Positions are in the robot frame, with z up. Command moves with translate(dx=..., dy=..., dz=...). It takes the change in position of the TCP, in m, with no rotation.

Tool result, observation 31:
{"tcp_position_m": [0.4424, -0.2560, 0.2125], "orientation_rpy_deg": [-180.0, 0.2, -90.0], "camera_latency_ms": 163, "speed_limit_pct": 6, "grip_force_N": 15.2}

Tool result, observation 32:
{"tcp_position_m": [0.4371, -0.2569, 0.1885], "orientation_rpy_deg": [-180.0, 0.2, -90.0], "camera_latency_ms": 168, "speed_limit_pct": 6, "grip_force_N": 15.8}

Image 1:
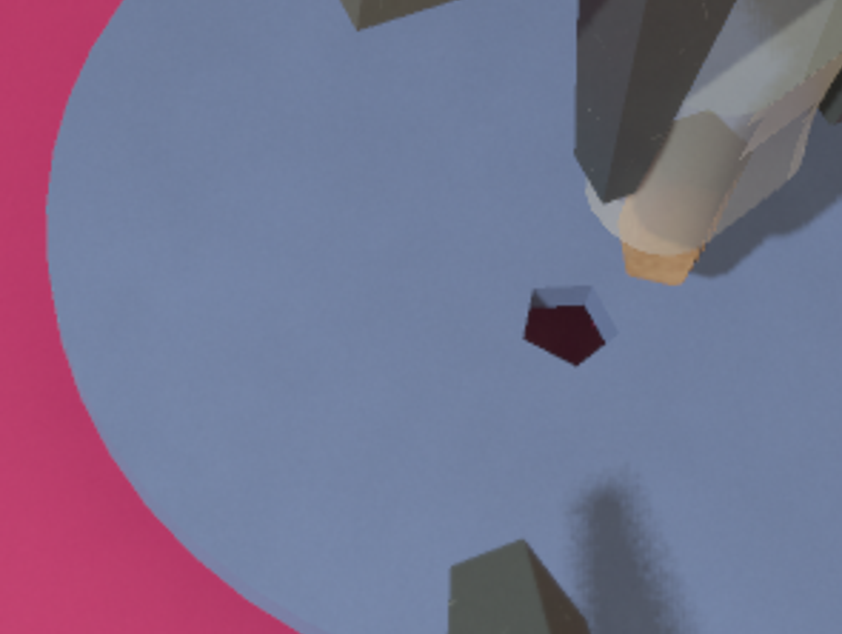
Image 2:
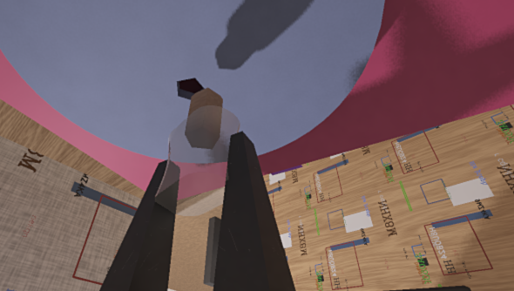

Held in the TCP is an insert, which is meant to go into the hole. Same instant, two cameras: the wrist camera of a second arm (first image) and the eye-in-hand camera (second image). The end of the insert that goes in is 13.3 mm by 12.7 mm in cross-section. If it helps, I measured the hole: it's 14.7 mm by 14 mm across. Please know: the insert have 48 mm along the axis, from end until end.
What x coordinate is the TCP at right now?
0.4371 m
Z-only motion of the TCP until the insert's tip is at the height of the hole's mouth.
translate(dx=0.0000, dy=0.0000, dz=-0.0117)
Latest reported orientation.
[-180.0, 0.2, -90.0]
